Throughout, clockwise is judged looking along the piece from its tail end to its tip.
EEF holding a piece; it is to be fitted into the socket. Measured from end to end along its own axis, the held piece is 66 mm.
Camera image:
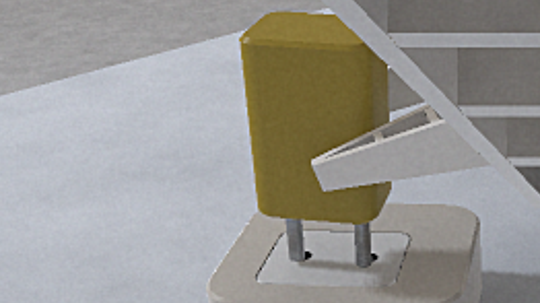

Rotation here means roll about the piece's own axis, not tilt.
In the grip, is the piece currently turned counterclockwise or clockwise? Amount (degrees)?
23° clockwise
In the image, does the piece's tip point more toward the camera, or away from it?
Away
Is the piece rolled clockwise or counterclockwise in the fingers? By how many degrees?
23° clockwise
